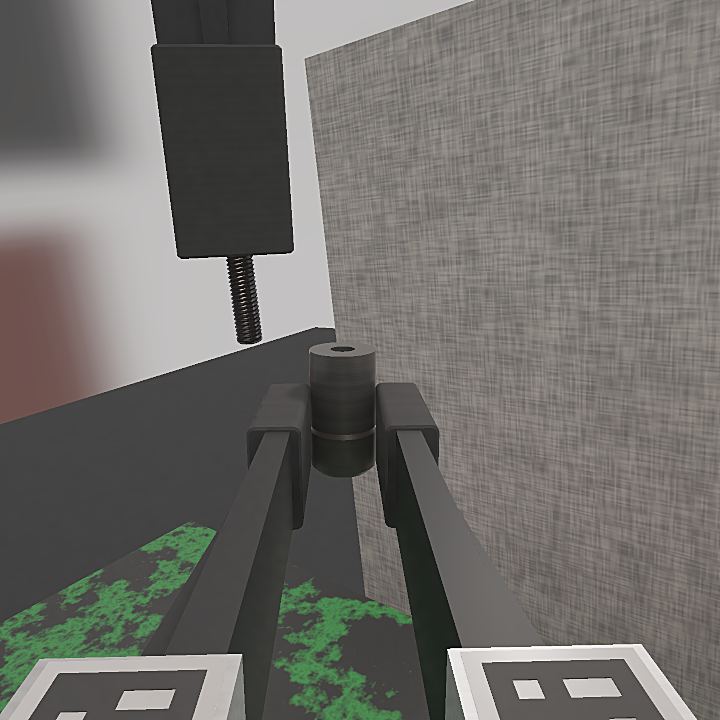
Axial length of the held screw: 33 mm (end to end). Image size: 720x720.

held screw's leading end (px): (249, 340)
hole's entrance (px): (342, 349)
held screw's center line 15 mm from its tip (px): (241, 277)
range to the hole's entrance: 14.9 cm
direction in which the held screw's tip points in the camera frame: [0.04, 0.92, 0.40]
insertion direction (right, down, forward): [0.00, 0.97, 0.24]
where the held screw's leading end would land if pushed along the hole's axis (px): (250, 361)
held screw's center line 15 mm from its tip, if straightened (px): (246, 274)
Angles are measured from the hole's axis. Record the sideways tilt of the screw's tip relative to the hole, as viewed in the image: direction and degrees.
Right, 3°
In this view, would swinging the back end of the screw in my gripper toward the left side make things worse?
Yes
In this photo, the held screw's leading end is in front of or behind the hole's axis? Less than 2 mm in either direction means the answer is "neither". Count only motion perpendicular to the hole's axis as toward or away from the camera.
in front
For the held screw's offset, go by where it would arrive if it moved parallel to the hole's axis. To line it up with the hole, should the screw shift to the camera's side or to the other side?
the other side
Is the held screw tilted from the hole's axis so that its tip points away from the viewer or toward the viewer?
away
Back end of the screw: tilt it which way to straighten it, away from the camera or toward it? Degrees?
Away from the camera, 10°
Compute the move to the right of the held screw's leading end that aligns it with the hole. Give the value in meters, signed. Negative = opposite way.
0.0223
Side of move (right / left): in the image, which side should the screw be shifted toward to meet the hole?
Right
